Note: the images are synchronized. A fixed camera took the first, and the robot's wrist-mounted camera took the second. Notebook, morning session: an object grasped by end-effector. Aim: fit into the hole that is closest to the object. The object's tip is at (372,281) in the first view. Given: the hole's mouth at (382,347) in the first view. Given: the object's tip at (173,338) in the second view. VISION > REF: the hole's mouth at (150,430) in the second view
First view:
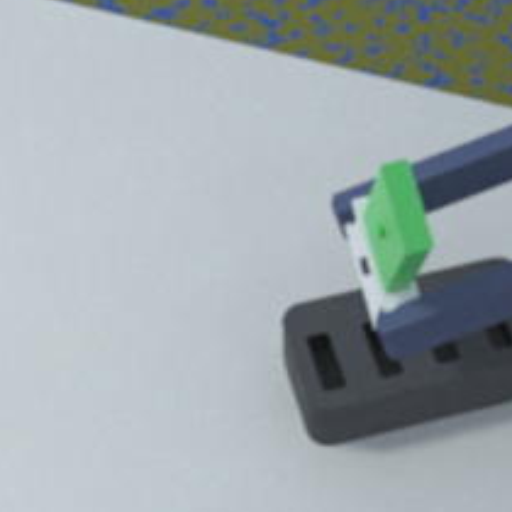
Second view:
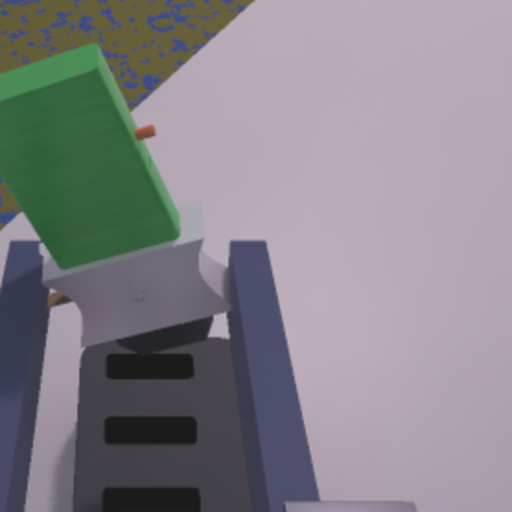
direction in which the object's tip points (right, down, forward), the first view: [-0.04, 0.20, 0.98]
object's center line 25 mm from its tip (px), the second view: (131,263)
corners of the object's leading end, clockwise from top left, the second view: (140,336), (206,320), (208,339), (140,356)
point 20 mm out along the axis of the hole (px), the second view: (151,381)
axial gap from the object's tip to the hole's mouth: 31.7 mm
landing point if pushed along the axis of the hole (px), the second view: (169,419)
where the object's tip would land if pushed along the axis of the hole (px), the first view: (369,338)

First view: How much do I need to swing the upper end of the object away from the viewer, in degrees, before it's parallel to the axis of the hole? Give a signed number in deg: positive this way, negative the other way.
+19.9

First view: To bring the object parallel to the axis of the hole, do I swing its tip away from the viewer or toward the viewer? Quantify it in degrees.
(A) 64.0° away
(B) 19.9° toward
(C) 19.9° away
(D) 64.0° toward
B

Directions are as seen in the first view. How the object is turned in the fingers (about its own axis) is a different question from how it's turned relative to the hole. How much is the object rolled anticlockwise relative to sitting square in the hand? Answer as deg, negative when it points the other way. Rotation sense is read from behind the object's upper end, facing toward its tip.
+0.5

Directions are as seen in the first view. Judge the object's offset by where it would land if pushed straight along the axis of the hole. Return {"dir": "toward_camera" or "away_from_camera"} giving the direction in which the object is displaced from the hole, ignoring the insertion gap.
{"dir": "away_from_camera"}

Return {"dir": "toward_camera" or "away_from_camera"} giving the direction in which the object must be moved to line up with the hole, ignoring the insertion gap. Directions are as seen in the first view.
{"dir": "toward_camera"}

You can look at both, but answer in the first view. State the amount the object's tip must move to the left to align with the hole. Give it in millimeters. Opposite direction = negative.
-4.4

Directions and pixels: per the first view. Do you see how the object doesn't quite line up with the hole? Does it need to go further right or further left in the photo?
It needs to go further right.

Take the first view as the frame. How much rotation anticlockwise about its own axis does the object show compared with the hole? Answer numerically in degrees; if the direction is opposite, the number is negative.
+0.6
